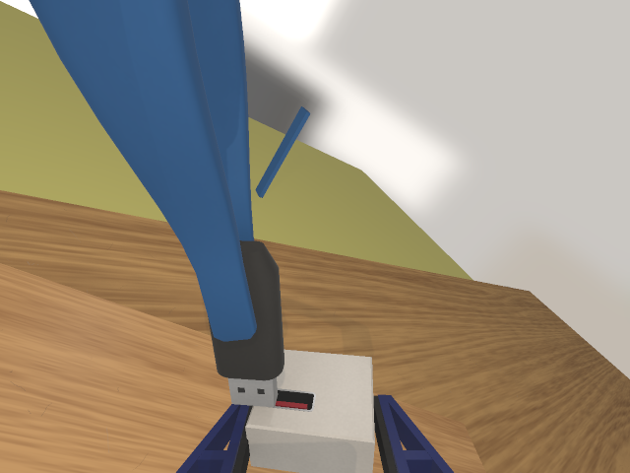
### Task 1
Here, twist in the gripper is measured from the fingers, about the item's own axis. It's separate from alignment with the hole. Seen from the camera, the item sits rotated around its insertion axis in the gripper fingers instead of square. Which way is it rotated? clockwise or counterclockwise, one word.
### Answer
clockwise
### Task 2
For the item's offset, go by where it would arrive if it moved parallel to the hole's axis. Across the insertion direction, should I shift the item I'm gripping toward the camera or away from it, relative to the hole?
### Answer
I should shift it toward the camera.
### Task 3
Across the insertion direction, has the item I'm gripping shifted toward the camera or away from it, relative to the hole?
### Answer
It has shifted away from the camera.
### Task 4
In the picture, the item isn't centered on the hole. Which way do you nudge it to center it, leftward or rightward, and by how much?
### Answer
Rightward, 9.6 mm
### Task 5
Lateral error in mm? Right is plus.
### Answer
-9.6 mm
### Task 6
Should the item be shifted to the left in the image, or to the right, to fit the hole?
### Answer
It should be shifted to the right.
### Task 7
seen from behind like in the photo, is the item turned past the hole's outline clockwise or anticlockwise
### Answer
anticlockwise
